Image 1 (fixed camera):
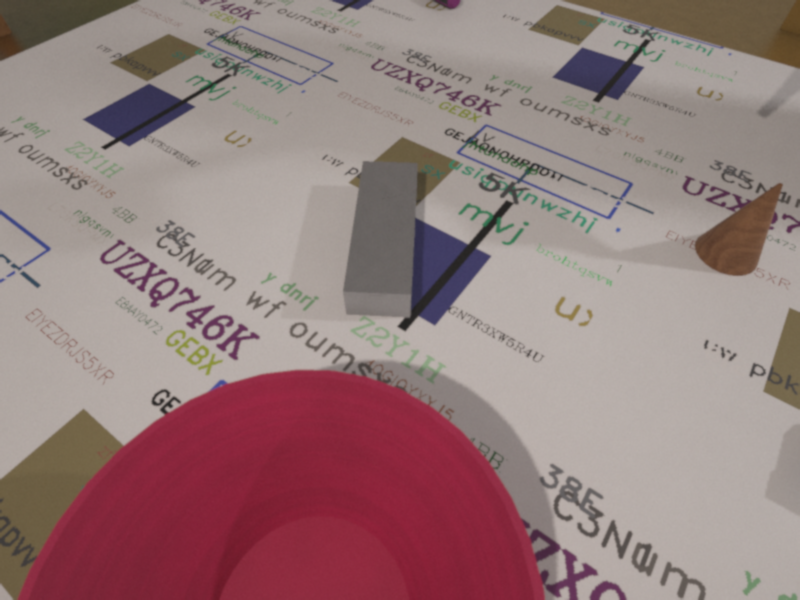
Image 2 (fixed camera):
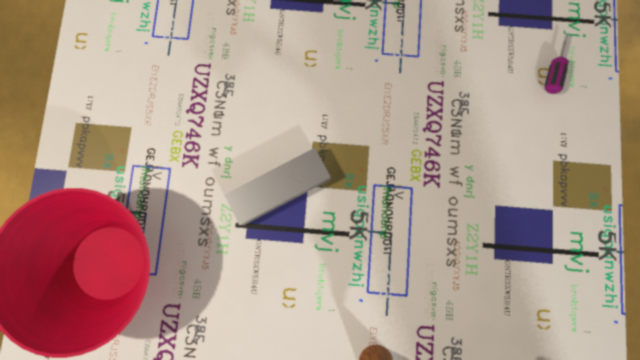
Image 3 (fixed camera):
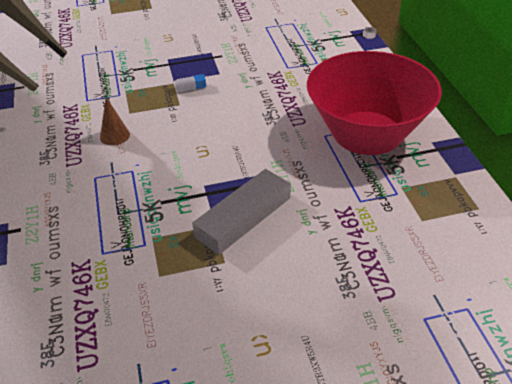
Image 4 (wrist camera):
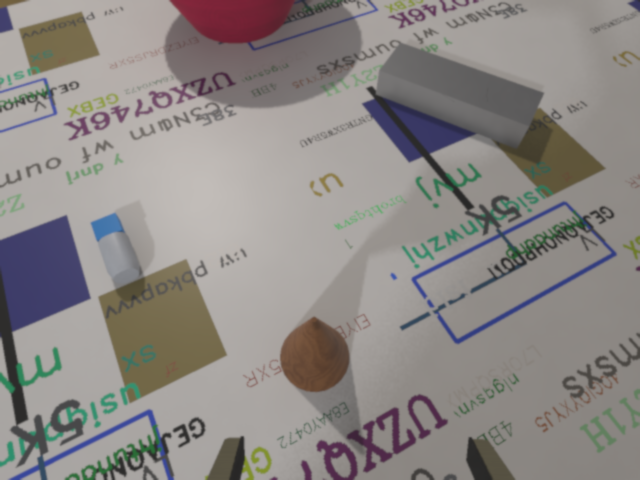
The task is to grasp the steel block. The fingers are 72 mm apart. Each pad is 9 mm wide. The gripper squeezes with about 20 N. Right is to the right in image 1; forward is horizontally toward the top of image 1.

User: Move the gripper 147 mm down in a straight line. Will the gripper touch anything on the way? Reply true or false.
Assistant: true
